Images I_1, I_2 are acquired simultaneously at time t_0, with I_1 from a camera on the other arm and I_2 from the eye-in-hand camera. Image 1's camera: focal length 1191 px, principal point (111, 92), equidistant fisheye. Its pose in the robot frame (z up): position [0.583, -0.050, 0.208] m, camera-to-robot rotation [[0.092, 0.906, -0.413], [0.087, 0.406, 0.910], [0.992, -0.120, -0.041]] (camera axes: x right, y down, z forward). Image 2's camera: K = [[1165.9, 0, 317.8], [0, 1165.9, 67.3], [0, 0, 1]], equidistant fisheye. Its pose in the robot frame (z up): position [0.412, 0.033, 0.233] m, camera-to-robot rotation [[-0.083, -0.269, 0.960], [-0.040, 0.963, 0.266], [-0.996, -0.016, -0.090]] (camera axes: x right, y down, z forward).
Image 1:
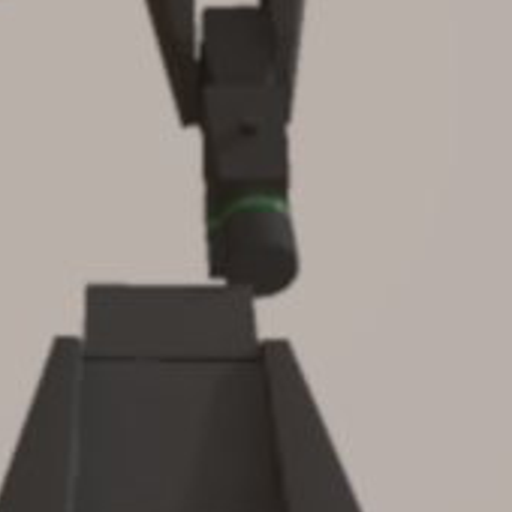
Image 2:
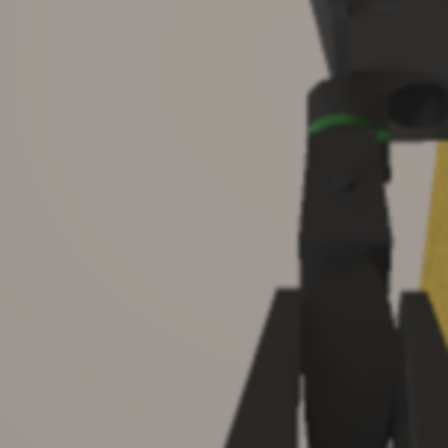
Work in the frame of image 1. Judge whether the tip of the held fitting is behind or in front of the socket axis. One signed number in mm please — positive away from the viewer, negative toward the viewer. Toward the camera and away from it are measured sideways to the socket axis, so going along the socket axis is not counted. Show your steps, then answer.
Image 1: tip at (261, 271), socket at (166, 333)
Image 2: tip at (340, 98), socket at (419, 106)
Let g be the gap along the axis, d the offset away from image 1's camera, and s the offset to the right in image 1
s ≈ 10.7 mm
In image 1 it looks 6.4 mm out along the axis: 0.71 g - 0.7 d + 0.04 s = 6.4
In image 2 it looks -1.8 mm out along the axis: 0.76 g + 0.64 d - 0.11 s = -1.8
Solving: g = 3.4 mm, d = -5.0 mm
Final answer: -5.0

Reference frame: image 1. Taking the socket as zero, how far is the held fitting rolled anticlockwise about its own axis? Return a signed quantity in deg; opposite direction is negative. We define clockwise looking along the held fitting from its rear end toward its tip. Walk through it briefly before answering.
Across its tip, its midline runs from (217, 273) to (304, 270)
Matched to the socket, that would run from (217, 271) to (304, 271)
So it's rolled about 2° clockwise
Final answer: -2

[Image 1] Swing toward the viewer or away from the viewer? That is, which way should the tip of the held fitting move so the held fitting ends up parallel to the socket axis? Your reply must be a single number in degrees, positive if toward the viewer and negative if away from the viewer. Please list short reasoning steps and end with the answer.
Tip at (261, 271)
50 mm back along its center line: (228, 33)
If it were straight, that would be at (230, 34)
The difference has a component of 1.3 px toward the viewer
At about 5.97 px/mm, that's 1.3 / 5.97 = 0.2 mm
Its rear end leans asin(0.2 / 50) = 0° that way
Final answer: 0

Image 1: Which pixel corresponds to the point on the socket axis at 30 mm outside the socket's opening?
(161, 167)

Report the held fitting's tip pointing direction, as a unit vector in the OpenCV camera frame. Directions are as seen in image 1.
[-0.01, 0.56, -0.83]

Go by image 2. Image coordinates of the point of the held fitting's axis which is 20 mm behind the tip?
(344, 230)

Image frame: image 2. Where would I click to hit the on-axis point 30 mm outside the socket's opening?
(433, 305)

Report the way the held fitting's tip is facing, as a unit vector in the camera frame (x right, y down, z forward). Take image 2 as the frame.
[-0.01, -0.73, 0.68]

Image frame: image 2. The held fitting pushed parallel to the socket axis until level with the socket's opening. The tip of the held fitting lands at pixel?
(340, 77)

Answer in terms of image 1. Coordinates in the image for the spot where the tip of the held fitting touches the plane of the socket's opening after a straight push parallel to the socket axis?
(263, 293)

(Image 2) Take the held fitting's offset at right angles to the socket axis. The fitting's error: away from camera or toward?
Toward the camera.

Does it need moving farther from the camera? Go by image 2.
Yes.
